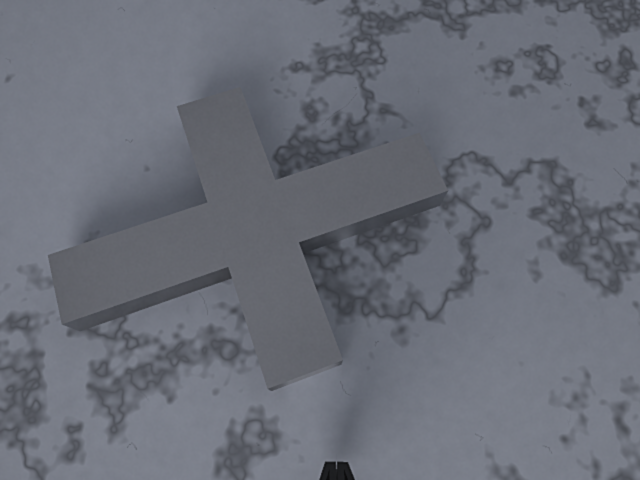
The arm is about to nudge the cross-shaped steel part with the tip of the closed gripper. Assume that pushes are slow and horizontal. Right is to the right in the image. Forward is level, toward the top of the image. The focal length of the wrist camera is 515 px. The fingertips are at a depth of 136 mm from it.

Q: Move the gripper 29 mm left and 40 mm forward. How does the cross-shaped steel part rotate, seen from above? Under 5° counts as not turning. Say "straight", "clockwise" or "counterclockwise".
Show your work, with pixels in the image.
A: The push goes from [336, 472] to [233, 321].
In the image, it goes mostly up.
The center of mass is at [254, 229].
The push's line passes left of the center of mass.
Pushing up, left of the center of mass, turns it clockwise.
Answer: clockwise
